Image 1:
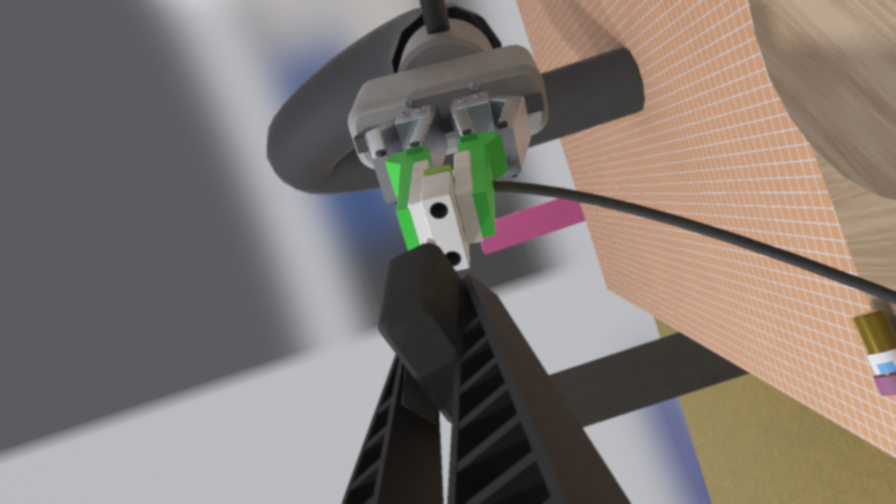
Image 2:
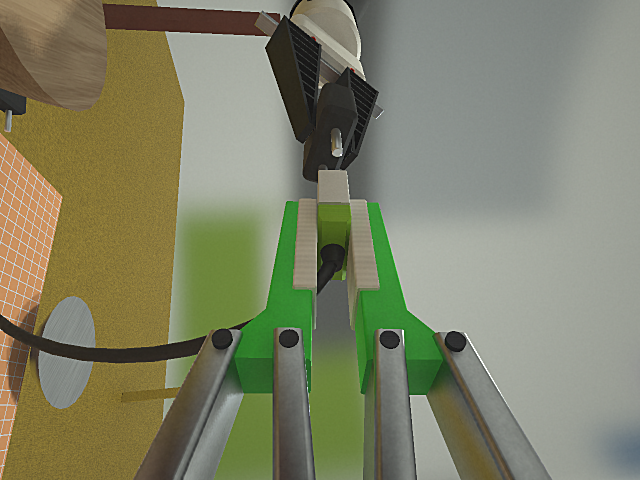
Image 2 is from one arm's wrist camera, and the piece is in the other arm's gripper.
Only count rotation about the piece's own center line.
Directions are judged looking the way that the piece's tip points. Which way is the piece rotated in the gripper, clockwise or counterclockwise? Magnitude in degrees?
Clockwise, 20°

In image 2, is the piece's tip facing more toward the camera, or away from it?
Toward
